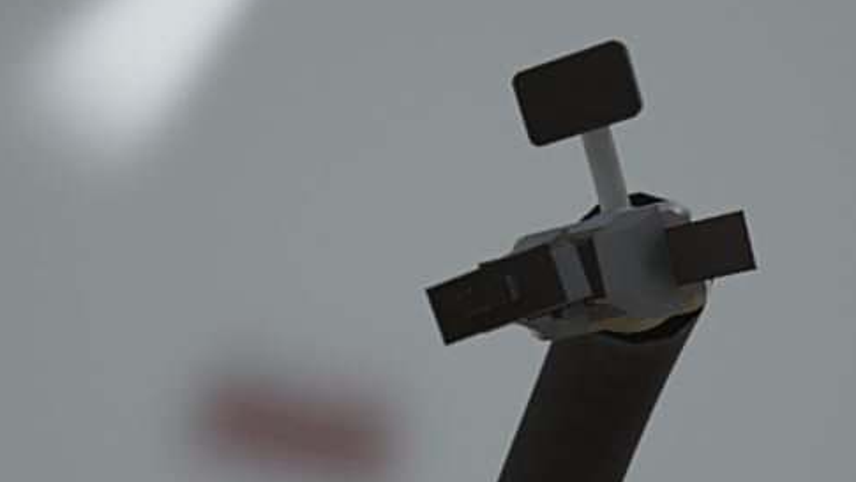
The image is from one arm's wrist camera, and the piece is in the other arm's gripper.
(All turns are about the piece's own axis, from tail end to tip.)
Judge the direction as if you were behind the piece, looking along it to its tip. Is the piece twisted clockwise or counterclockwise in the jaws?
clockwise
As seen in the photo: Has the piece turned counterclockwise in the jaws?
yes
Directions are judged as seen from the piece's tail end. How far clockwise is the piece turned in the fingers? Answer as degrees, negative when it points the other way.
8
